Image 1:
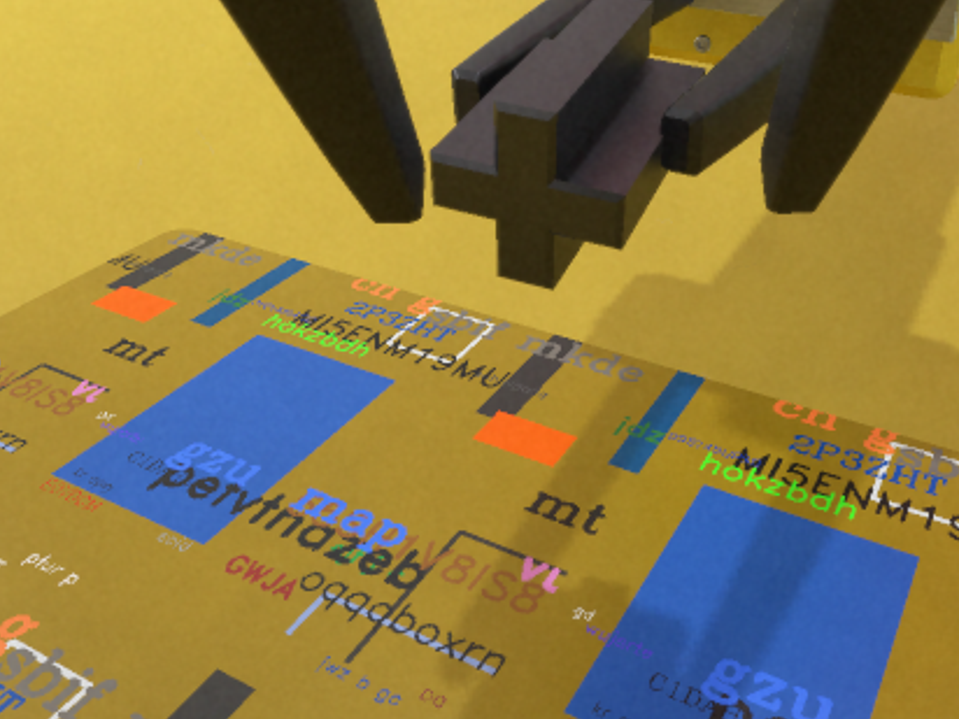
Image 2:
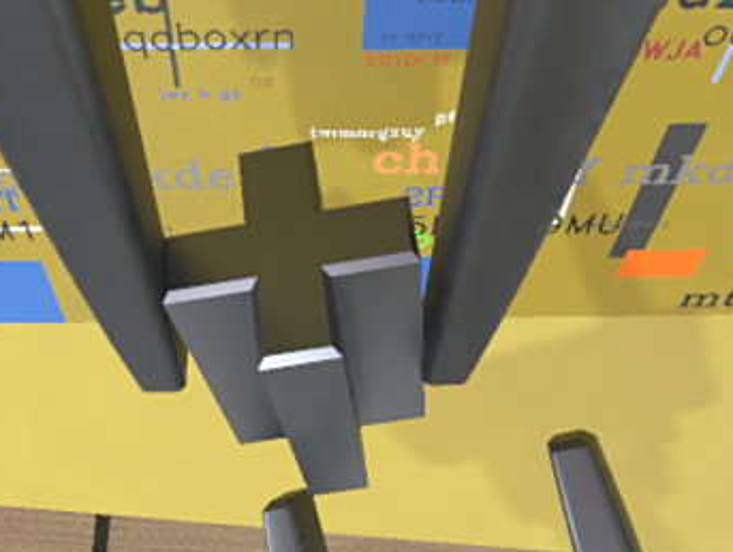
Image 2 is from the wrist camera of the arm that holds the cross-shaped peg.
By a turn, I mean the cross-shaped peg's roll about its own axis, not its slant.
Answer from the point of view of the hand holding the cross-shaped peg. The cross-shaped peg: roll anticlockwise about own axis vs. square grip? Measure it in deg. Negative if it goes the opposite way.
5

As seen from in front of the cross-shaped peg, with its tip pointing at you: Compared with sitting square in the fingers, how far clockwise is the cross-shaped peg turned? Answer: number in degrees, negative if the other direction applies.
5

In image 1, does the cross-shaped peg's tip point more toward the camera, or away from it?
Toward

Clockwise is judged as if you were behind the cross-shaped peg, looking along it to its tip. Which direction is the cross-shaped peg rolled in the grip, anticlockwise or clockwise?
Anticlockwise

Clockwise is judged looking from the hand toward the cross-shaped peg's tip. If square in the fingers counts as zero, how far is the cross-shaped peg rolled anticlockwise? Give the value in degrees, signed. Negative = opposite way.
5
